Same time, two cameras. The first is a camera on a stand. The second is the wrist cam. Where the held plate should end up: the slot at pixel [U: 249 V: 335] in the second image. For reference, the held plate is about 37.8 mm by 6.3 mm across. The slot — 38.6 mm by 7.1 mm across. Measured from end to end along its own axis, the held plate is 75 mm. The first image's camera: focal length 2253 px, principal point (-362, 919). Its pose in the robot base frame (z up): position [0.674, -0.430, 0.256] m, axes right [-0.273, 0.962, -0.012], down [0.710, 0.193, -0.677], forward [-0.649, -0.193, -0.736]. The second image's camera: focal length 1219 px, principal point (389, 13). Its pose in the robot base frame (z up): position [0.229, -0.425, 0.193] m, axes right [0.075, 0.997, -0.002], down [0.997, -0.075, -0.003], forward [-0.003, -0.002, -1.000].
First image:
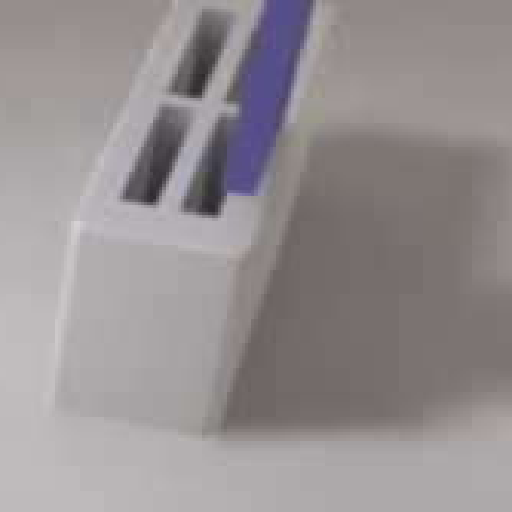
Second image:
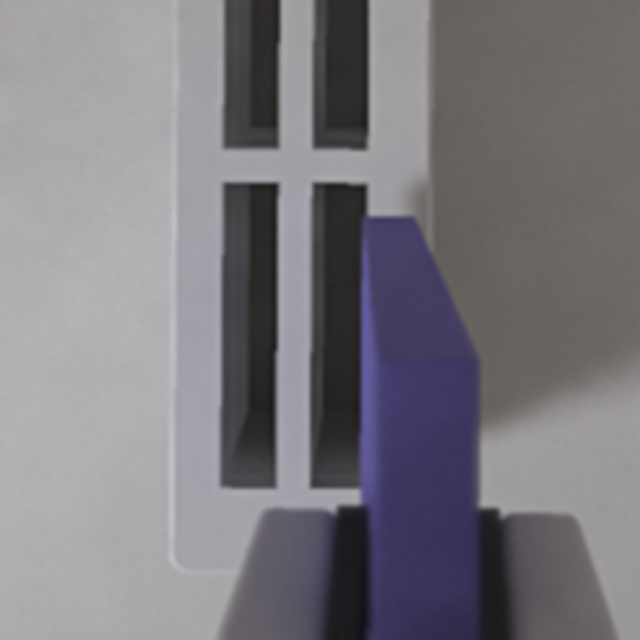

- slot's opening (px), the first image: (159, 153)
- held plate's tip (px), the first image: (254, 148)
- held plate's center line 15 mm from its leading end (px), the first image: (273, 70)
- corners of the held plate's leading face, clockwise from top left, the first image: (254, 102), (287, 109), (253, 197), (218, 190)
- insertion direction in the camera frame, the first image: [0.01, 0.68, 0.74]
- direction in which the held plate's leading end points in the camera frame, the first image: [-0.04, 0.70, 0.71]
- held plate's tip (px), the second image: (387, 372)
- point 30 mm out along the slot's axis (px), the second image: (214, 412)
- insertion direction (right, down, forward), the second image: [0.00, 0.00, 1.00]
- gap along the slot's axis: 5.6 mm
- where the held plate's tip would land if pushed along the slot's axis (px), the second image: (387, 359)
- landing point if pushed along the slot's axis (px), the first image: (248, 176)

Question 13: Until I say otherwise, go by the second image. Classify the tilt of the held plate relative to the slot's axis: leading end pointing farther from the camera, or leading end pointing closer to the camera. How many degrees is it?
3° farther

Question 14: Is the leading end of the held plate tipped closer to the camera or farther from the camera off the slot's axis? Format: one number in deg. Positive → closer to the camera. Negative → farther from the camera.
-3

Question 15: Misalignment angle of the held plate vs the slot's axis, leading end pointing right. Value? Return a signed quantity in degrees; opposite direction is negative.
-1

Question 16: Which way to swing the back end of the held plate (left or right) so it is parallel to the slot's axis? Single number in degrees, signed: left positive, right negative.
1

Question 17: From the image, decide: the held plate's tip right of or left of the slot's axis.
right

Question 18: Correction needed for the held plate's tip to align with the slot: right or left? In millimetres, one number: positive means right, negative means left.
-17.7

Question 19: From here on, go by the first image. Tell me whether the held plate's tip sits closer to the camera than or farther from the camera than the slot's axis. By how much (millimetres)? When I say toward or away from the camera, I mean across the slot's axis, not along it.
4.6 mm closer

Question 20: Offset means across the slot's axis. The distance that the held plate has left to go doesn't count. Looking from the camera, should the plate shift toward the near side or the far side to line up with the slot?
Far side
